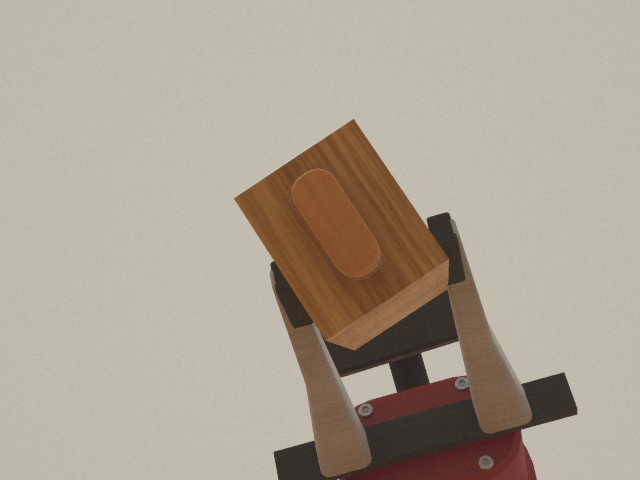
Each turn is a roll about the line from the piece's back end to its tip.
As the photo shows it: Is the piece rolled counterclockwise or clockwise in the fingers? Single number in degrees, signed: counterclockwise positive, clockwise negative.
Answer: +18

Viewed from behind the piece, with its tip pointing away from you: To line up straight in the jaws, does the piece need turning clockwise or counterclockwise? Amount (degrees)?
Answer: 18° counterclockwise

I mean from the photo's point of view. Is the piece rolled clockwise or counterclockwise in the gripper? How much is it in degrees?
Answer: 18° counterclockwise

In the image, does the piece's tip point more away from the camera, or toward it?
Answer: toward
